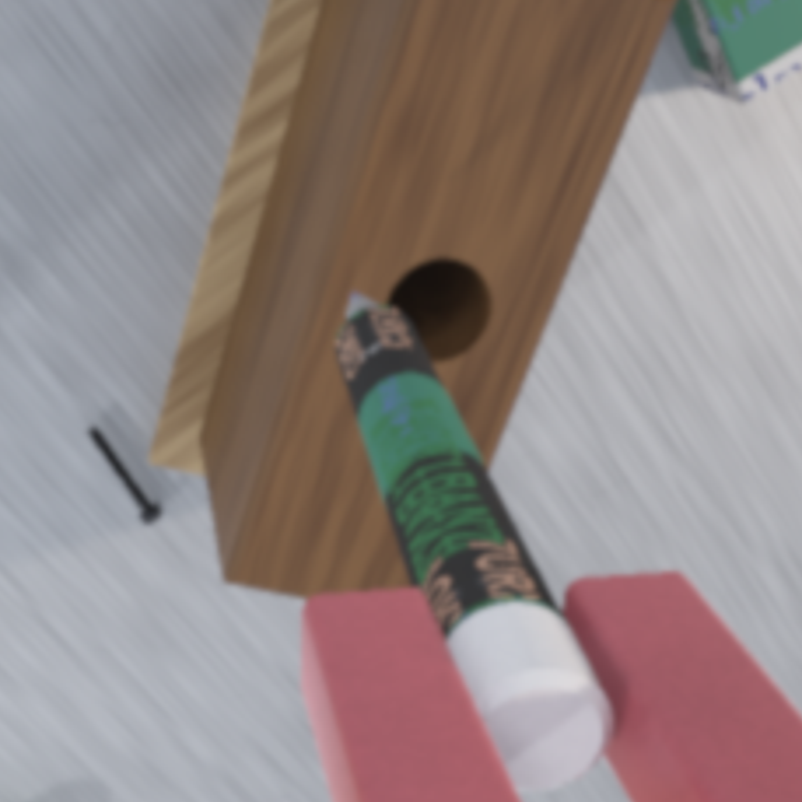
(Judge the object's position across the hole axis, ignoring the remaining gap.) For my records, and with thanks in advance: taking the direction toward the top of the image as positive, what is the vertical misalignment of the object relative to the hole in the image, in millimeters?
+5.6 mm

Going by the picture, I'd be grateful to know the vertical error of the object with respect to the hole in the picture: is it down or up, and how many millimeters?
Up, 5.6 mm

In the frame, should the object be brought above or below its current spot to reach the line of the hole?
Below

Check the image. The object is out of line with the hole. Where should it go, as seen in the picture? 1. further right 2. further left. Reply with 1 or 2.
1

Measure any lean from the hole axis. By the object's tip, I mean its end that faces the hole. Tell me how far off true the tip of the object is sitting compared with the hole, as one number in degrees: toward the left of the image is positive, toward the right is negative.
-3°

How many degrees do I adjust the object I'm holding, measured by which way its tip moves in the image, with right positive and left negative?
-3°

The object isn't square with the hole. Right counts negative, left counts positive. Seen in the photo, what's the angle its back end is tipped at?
3°
